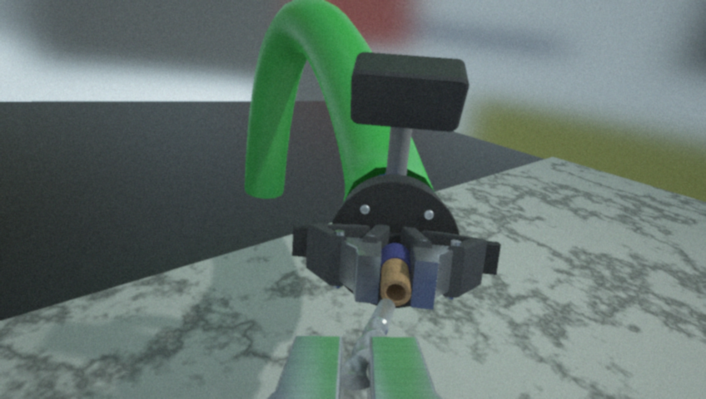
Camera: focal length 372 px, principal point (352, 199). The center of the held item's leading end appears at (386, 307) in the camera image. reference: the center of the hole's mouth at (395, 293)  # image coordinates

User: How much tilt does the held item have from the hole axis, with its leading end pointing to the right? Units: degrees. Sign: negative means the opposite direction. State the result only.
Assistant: 4
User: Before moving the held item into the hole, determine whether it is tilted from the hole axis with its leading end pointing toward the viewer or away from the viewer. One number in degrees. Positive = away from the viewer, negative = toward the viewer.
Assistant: 22
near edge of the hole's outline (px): (395, 284)
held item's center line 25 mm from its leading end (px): (379, 322)
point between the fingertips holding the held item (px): (355, 366)
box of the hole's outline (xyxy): [385, 284, 405, 301]
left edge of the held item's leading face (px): (379, 306)
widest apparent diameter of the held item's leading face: 14 px
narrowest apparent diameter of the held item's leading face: 13 px
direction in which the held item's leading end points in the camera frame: [0.17, 0.09, 0.98]
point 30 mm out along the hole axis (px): (397, 341)
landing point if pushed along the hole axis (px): (386, 293)
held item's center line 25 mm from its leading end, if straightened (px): (386, 351)
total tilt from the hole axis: 22°
